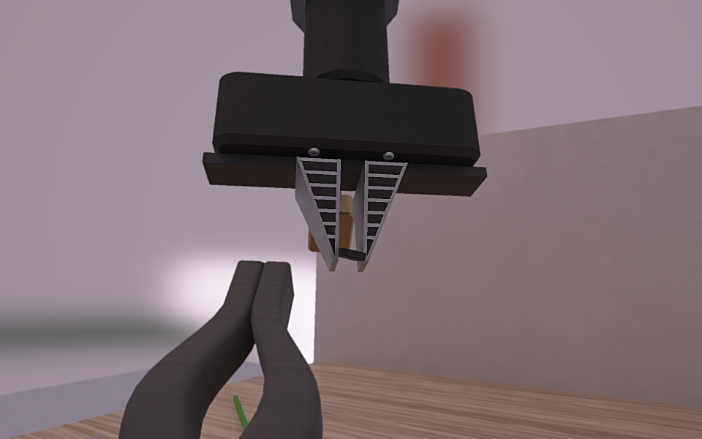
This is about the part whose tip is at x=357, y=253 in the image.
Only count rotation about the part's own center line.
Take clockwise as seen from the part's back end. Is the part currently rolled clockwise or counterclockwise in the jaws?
Counterclockwise
